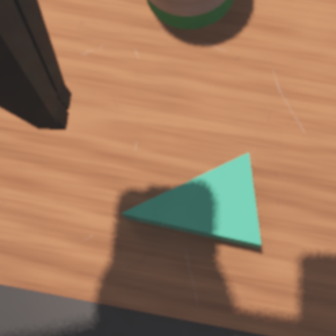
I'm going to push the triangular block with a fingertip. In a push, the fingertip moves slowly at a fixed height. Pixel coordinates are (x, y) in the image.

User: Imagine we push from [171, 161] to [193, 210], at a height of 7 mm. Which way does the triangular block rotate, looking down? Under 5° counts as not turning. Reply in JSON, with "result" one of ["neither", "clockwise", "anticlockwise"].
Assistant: {"result": "anticlockwise"}
